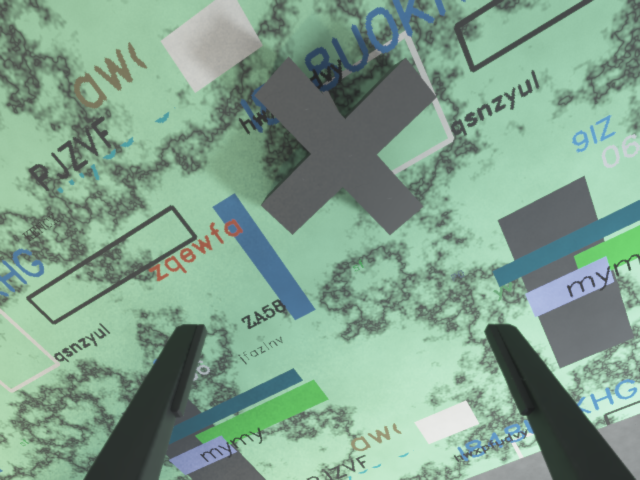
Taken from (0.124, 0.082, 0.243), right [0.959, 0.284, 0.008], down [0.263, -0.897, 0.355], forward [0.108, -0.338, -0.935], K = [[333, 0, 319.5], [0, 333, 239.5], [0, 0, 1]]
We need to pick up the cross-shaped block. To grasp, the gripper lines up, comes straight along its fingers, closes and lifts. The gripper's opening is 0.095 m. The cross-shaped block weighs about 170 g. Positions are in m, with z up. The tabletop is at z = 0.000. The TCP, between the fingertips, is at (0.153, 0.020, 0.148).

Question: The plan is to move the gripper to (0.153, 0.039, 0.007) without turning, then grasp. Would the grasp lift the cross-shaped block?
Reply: No.

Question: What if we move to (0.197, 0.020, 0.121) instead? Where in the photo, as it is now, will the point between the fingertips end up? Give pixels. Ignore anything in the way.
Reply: (439, 314)

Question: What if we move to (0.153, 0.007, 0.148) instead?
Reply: (335, 355)

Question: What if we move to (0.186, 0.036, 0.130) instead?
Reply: (440, 285)

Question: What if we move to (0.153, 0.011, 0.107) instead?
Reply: (333, 289)

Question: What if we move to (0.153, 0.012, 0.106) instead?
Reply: (334, 286)

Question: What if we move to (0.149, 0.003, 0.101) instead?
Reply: (321, 295)

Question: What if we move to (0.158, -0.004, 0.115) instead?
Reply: (335, 328)

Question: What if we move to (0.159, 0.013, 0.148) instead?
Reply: (357, 347)
